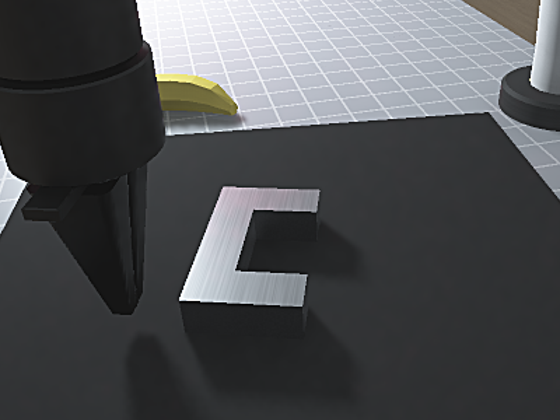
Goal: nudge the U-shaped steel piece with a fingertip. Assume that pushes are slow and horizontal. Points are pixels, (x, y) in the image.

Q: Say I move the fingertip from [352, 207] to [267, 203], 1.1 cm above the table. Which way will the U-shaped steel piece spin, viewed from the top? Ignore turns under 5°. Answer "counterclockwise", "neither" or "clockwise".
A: counterclockwise
